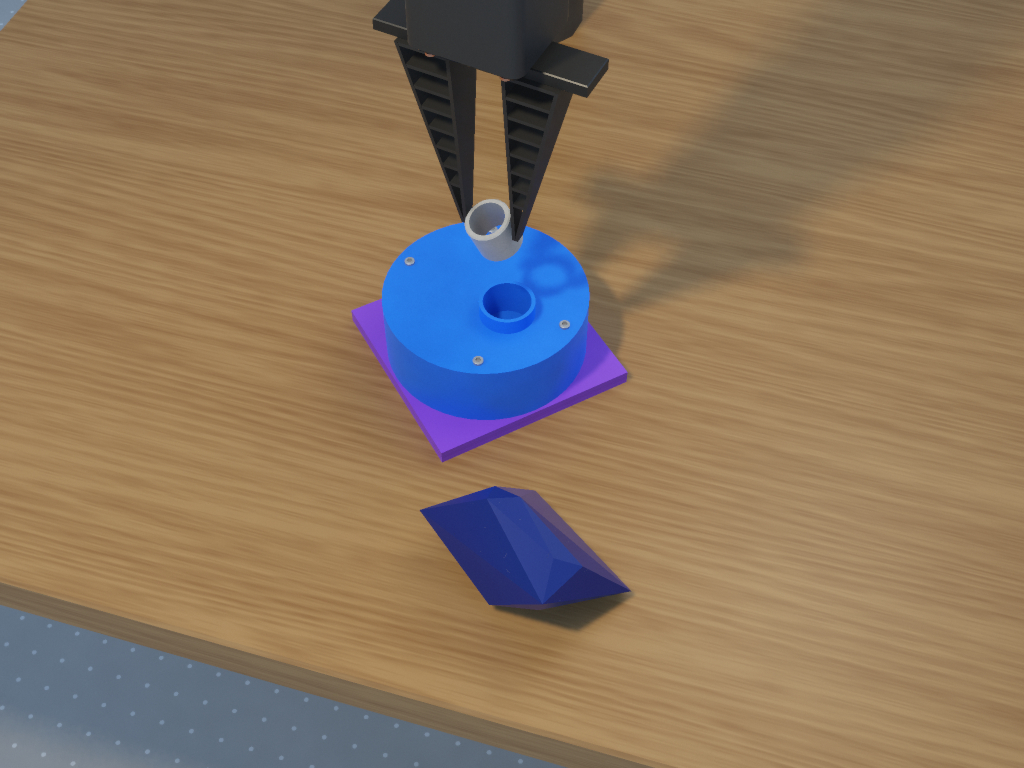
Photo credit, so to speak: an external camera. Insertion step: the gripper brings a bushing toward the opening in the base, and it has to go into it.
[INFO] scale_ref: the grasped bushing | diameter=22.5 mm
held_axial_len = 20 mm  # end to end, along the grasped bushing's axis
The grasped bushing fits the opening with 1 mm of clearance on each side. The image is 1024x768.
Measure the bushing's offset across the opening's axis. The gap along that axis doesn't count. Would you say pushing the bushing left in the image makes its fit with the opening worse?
Yes
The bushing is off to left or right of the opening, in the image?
Left
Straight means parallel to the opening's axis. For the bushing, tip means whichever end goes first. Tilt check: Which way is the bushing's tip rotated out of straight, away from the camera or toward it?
The tip is rotated 13° away from the camera.
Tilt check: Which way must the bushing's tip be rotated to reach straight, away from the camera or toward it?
The tip must be rotated 13° toward the camera.
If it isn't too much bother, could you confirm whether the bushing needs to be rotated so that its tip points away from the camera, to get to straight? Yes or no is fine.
No
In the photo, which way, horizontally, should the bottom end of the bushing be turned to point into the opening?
Left
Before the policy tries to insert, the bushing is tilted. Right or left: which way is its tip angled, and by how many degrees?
Right, 18 degrees
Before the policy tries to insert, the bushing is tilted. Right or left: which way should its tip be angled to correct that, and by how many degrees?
Left, 18 degrees
